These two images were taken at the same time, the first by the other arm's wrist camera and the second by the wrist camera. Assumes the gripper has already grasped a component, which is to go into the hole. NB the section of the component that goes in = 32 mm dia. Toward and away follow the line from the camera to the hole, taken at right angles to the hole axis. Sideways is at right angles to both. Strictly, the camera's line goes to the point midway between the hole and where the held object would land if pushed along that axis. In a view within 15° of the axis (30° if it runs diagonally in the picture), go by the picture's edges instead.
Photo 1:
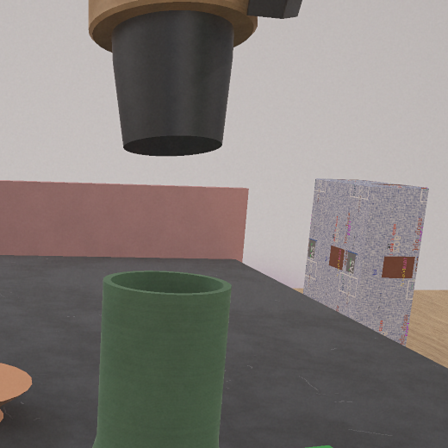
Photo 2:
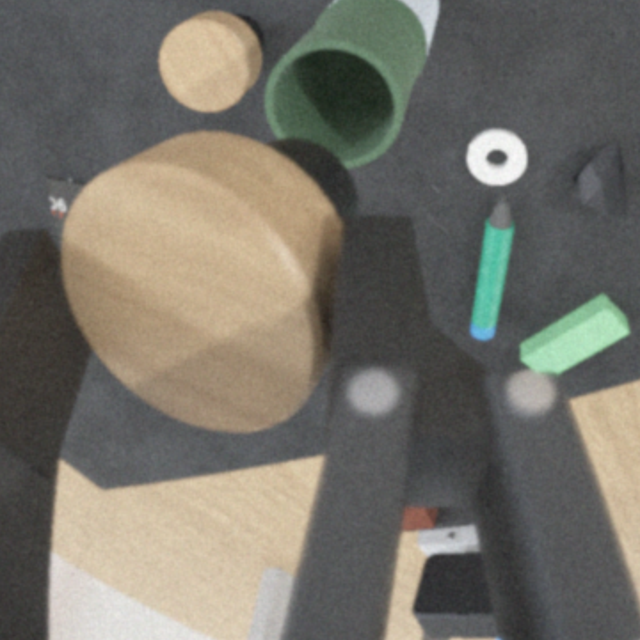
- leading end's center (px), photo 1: (172, 146)
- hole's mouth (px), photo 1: (166, 281)
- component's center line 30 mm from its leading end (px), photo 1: (172, 33)
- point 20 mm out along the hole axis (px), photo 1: (171, 211)
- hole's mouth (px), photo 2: (332, 107)
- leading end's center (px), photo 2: (297, 198)
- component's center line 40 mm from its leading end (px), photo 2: (196, 293)
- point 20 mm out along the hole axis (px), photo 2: (313, 140)
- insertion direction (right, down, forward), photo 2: [0.11, -0.67, 0.73]
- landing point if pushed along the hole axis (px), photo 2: (335, 124)
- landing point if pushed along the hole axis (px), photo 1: (163, 284)

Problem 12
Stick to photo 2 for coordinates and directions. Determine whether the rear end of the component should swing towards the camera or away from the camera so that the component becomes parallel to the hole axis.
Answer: away

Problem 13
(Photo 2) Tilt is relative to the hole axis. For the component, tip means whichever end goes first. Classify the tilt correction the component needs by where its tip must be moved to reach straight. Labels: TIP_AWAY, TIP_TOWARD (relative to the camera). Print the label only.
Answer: TIP_TOWARD

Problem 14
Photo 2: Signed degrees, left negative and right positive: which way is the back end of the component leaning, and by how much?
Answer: -11.1°

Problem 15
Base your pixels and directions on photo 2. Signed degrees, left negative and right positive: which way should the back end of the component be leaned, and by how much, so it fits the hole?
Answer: +11.1°

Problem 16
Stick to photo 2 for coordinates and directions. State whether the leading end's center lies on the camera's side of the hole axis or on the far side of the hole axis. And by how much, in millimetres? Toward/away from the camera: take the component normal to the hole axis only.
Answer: far side, 4.1 mm

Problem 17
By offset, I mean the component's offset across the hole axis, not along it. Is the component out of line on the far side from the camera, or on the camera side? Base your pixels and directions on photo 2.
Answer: On the far side from the camera, 4.1 mm.

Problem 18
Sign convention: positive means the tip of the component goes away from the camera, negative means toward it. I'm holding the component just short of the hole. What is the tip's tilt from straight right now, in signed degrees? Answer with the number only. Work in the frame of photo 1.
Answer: -12.0

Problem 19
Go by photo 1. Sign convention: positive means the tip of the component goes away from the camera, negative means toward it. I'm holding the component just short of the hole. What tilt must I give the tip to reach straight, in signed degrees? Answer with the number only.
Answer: 12.0

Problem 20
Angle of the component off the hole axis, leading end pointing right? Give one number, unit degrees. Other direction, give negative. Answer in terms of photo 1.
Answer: +3.7

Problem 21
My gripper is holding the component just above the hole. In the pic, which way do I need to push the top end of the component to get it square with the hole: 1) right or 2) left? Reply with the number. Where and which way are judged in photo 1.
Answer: 1
